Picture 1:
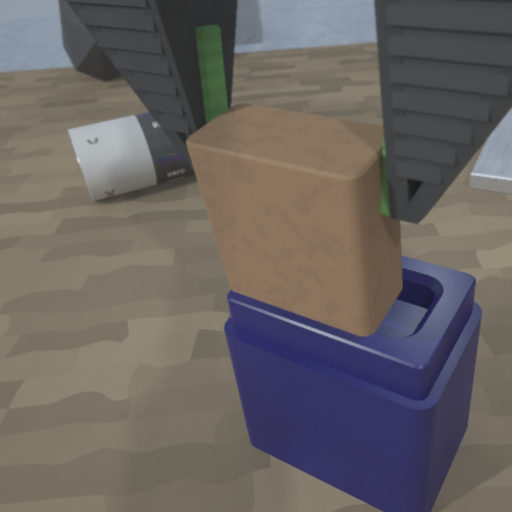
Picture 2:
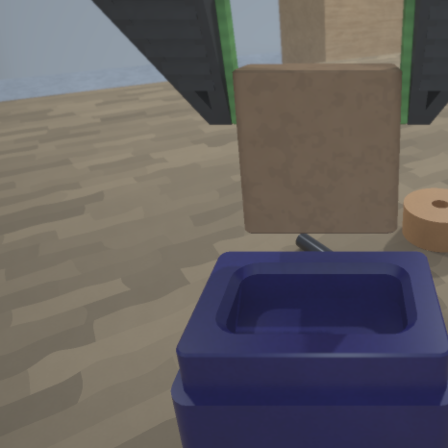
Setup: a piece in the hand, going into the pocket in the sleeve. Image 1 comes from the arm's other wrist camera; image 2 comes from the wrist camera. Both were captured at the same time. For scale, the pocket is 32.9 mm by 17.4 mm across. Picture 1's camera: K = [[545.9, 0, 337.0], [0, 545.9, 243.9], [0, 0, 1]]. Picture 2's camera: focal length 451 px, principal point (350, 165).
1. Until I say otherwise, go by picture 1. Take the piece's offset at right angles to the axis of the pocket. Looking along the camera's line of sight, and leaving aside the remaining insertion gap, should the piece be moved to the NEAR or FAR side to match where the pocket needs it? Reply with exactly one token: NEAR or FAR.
FAR
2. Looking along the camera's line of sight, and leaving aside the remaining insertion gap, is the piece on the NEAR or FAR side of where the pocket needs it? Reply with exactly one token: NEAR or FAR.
NEAR
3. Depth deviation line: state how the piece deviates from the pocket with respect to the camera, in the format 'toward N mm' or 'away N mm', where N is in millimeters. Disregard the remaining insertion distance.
toward 11 mm
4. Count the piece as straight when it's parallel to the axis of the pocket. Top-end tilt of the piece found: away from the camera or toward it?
The top end is tilted 5° toward the camera.
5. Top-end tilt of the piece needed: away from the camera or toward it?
The top end needs tilting 5° away from the camera.
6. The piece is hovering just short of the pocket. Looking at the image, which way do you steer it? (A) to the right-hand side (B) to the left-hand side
A
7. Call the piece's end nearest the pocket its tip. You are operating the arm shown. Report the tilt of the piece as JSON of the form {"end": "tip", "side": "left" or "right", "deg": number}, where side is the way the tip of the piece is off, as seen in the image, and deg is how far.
{"end": "tip", "side": "right", "deg": 3}
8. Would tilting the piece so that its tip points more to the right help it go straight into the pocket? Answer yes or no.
no
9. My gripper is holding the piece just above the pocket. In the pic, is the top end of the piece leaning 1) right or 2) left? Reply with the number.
2
